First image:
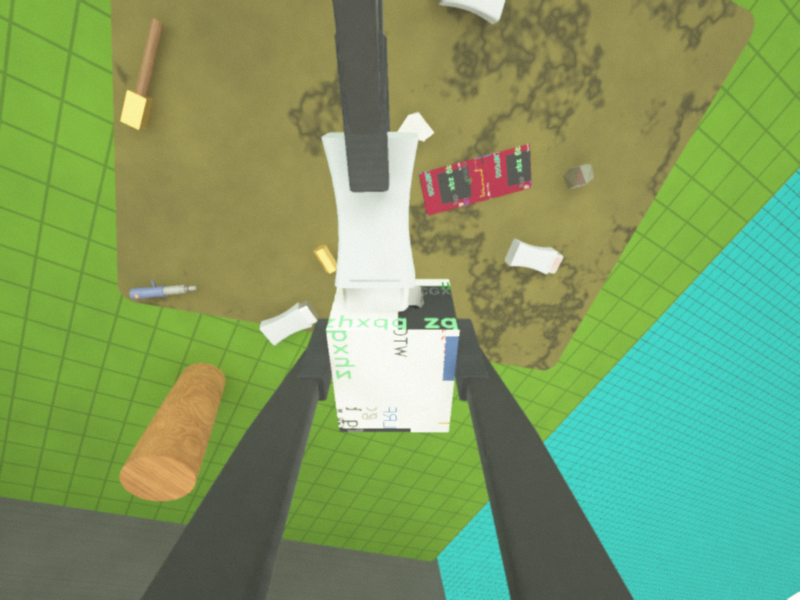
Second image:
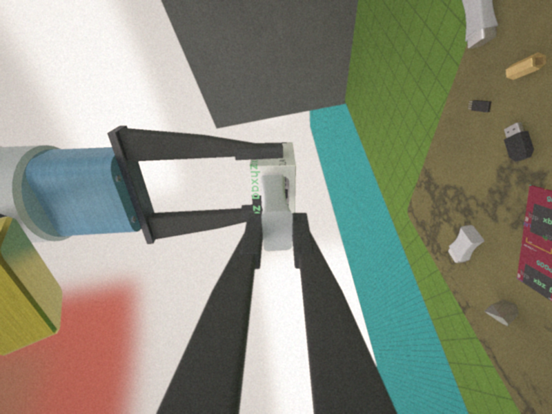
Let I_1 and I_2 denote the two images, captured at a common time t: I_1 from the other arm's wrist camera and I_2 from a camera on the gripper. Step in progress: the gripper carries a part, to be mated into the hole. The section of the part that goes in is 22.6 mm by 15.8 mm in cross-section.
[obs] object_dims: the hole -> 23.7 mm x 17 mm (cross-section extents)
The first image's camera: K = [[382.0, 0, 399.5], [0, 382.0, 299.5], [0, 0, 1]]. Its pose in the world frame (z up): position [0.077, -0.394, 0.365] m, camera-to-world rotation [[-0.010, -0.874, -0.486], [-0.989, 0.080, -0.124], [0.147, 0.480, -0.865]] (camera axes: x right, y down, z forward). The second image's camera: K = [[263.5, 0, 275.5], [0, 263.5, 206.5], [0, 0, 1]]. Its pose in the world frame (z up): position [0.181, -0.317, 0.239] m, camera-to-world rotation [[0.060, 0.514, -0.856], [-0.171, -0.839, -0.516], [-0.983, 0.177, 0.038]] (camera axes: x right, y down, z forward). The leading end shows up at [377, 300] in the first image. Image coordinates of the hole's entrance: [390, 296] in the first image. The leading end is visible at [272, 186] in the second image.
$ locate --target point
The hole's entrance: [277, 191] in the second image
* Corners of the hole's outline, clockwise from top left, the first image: [360, 284], [421, 284], [424, 309], [356, 309]
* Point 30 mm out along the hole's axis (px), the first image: [389, 218]
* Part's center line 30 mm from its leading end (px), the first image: [374, 218]
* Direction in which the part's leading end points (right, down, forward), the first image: [0.00, 0.88, 0.48]
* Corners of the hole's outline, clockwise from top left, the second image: [265, 177], [289, 176], [289, 205], [267, 205]
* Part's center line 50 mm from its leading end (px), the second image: [276, 227]
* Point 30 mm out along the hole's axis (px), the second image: [277, 214]
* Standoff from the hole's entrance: 0.001 m
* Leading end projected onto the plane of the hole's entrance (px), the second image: [272, 186]
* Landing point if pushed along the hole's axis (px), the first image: [377, 302]
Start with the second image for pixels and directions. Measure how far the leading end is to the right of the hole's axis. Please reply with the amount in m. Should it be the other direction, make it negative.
-0.004
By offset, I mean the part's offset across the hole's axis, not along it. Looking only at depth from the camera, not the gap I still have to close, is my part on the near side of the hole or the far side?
It's on the near side.
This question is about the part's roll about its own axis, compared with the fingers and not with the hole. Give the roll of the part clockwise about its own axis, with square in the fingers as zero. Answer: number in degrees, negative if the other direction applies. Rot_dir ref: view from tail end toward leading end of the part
0
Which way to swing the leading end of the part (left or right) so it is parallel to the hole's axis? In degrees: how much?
Right, 4°
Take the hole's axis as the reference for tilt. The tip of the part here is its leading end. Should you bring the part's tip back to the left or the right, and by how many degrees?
The right, 4°
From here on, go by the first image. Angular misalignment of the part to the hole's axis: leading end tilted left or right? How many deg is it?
0°
